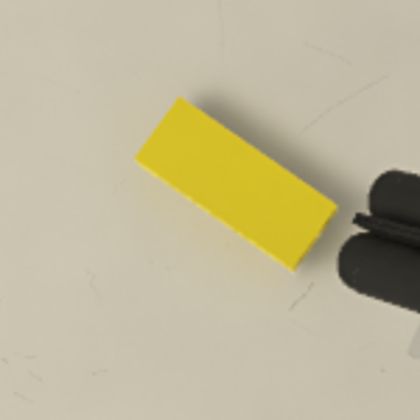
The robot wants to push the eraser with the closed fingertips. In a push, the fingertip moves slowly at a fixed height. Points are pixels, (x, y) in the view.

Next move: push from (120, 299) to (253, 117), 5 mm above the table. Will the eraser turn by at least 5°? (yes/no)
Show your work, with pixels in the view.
In the view, it goes mostly up.
The center of mass is at (236, 184).
The push's line passes left of the center of mass.
Pushing up, left of the center of mass, turns it clockwise.
Answer: yes
